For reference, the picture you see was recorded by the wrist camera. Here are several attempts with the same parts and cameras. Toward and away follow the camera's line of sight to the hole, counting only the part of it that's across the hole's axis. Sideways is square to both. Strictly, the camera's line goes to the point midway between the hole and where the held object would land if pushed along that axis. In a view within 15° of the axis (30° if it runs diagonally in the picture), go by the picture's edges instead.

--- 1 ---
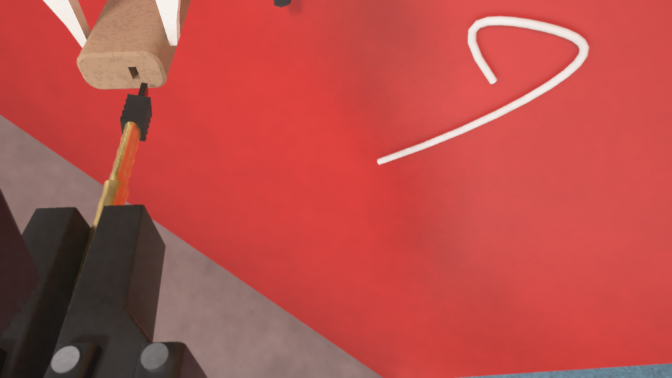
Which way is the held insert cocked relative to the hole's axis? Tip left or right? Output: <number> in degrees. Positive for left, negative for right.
2
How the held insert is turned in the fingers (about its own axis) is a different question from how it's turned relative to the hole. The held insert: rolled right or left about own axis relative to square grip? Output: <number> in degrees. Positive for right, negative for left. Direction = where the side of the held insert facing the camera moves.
15
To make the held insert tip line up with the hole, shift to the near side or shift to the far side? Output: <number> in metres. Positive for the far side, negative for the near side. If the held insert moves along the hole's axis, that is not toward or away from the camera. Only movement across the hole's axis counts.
-0.0017
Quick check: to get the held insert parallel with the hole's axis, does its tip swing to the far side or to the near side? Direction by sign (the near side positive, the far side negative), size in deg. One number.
-4
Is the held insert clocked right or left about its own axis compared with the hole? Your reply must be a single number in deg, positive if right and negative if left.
15
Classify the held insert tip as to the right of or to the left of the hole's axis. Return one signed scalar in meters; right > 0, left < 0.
0.0039
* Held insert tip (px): [145, 87]
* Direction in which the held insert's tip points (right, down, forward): [-0.03, -0.82, 0.58]

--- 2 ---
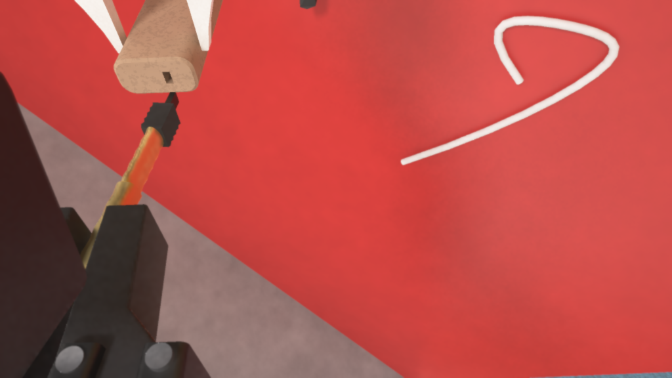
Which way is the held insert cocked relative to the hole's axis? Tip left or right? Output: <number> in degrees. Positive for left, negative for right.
-5
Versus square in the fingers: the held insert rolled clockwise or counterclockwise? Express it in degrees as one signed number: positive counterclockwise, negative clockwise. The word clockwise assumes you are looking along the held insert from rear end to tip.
0
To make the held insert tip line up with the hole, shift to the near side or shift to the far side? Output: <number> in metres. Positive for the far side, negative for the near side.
-0.0015
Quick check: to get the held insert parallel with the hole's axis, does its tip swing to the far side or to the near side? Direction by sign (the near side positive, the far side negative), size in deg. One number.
-3
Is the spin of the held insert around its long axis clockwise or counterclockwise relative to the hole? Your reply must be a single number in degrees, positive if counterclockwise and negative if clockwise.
-2
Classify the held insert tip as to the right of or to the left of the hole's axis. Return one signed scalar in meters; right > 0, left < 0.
0.0035
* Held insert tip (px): [174, 96]
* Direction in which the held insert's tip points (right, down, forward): [0.11, -0.77, 0.63]

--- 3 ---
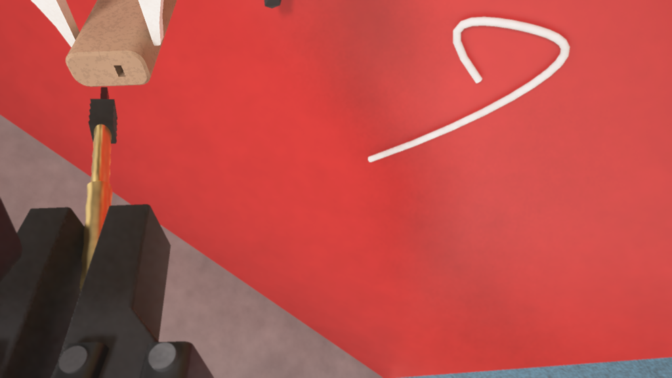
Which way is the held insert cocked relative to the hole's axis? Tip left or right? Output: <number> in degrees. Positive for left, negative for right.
12
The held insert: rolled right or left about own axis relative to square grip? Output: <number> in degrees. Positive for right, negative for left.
14
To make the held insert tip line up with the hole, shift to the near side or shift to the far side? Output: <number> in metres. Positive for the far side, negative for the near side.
0.0006
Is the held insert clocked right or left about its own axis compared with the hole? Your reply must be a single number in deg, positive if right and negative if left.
14
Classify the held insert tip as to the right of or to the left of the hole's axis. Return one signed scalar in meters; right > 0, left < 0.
-0.0015
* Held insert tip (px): [105, 91]
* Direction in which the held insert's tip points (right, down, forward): [-0.24, -0.79, 0.57]

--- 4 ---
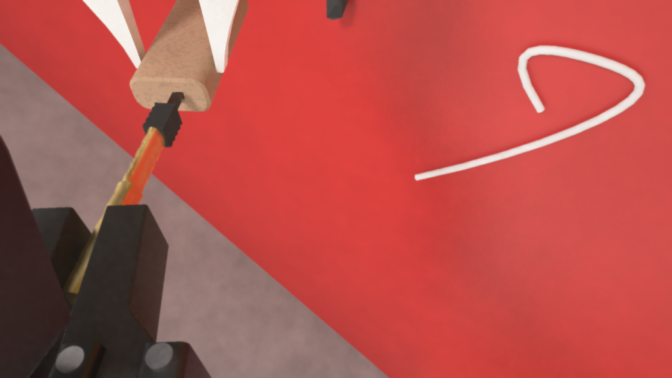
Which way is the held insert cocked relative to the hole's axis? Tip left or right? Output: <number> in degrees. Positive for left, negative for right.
-1
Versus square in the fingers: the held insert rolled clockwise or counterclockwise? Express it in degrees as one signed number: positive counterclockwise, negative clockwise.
0
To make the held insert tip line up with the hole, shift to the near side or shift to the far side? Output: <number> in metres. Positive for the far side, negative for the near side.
0.0022
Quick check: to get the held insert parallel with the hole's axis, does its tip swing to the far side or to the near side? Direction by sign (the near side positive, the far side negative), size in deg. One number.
-1
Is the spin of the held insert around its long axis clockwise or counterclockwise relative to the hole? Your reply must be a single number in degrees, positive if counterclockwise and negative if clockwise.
0
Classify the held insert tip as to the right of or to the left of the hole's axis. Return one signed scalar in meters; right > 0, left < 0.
-0.0012
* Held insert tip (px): [177, 96]
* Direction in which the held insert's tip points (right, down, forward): [0.12, -0.77, 0.63]
